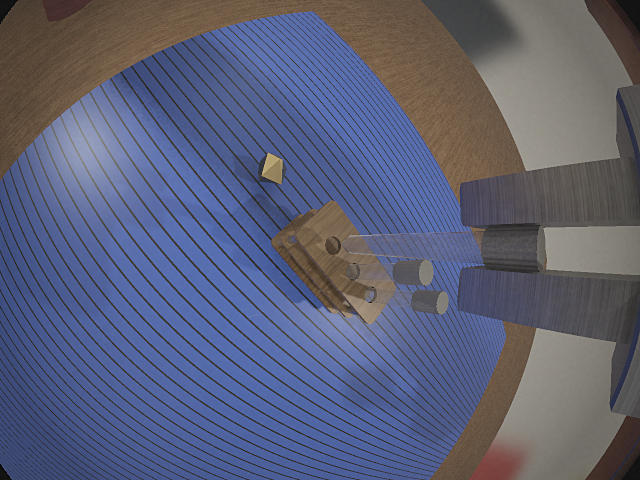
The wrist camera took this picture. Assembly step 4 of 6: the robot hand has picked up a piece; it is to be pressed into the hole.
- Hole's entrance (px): (333, 245)
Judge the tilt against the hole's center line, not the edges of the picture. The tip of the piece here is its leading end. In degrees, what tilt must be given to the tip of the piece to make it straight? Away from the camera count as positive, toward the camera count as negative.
-5°
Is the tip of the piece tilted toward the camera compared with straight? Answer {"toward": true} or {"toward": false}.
{"toward": false}
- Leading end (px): (343, 244)
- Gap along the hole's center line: 10.3 mm
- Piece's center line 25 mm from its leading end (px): (373, 245)
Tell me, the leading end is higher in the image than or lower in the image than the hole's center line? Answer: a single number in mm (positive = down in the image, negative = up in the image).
0.0
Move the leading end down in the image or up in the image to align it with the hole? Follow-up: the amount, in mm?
0.0 mm
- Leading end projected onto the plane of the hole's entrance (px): (332, 245)
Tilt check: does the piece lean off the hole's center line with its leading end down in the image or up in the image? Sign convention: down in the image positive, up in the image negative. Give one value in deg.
-5
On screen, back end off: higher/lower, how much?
Lower, 5°
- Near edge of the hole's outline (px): (325, 246)
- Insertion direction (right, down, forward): [-0.47, 0.08, 0.88]
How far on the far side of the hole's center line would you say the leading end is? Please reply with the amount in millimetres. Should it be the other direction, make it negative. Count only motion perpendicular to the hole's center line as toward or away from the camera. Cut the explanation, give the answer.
-0.2
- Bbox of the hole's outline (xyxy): [325, 236, 340, 255]
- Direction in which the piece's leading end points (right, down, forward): [-0.41, -0.01, 0.91]
